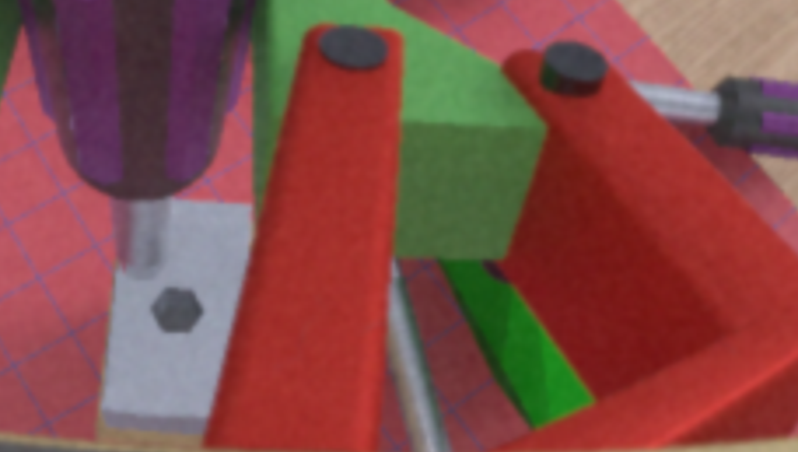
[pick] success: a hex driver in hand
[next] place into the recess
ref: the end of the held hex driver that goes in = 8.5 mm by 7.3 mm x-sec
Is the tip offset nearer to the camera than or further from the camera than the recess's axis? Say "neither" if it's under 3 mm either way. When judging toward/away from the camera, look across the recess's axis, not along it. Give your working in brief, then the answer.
Tip at (142, 258), recess at (177, 310)
Gap along the axis ≈ 9.5 mm
Pushed straight in, it lands at (145, 279)
Its miss has a component of 33.5 px further from the camera
Scale that way ≈ 5.69 px/mm
Offset = 33.5 / 5.69 = 5.9 mm
Answer: further

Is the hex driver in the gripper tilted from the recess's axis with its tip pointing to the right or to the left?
left

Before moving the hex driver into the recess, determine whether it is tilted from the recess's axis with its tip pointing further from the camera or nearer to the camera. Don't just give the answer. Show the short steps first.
Tip at (142, 258)
50 mm back along its center line: (140, 147)
If it were straight, that would be at (121, 97)
The difference has a component of 49.6 px nearer to the camera
At about 7.51 px/mm, that's 49.6 / 7.51 = 6.6 mm
Its rear end leans asin(6.6 / 50) = 8° that way, so its tip points further from the camera
Answer: further
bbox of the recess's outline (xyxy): [150, 287, 203, 333]
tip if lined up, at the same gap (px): (175, 290)
